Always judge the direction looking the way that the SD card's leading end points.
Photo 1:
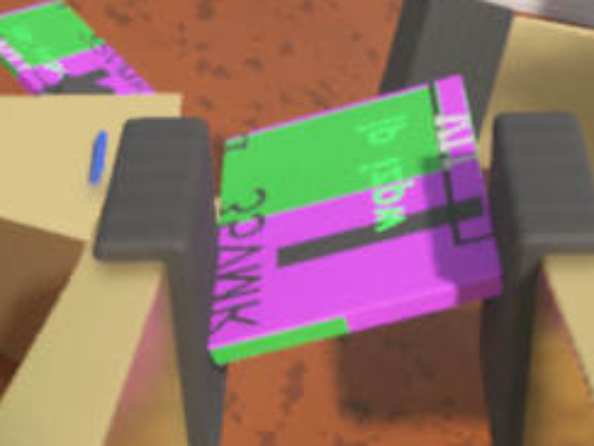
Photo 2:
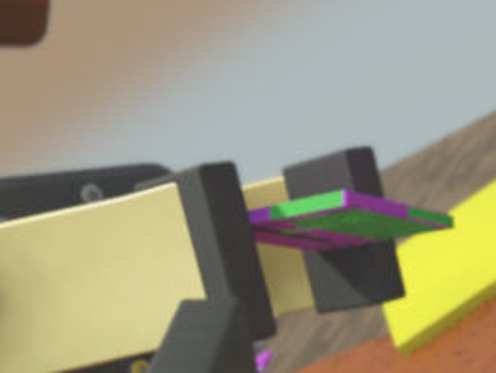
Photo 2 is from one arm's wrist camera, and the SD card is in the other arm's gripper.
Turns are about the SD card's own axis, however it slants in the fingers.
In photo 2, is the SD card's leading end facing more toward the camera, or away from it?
Toward
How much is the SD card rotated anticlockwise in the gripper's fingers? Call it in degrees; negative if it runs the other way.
16
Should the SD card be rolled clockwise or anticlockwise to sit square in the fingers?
Clockwise
